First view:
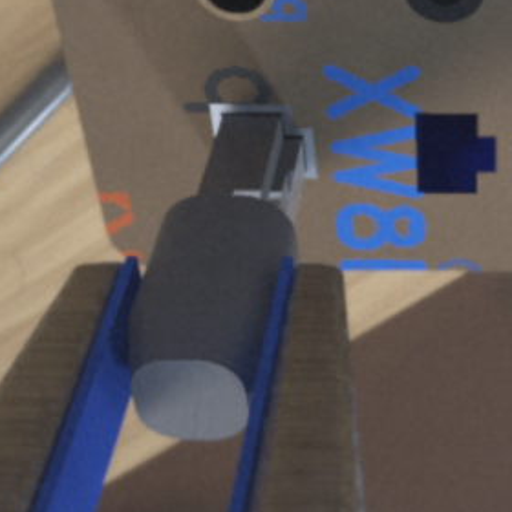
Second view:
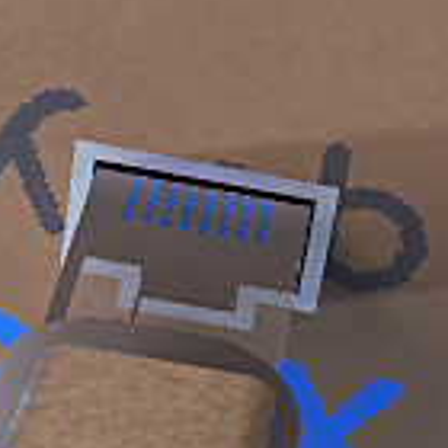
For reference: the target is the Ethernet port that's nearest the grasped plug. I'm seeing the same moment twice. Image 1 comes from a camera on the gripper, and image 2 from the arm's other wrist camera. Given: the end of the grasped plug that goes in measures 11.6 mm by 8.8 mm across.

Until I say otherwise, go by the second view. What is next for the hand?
It's lined up and straight, so guide it straight in.
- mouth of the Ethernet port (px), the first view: (256, 152)
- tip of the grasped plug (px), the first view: (256, 153)
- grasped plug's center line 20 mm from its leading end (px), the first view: (223, 278)
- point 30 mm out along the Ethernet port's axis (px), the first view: (203, 353)
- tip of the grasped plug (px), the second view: (198, 230)
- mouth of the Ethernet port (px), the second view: (198, 227)
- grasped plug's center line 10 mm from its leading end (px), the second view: (164, 354)
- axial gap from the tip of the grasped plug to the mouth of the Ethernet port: 0.2 mm
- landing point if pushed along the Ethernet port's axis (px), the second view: (198, 228)
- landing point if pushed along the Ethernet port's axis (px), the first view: (257, 152)
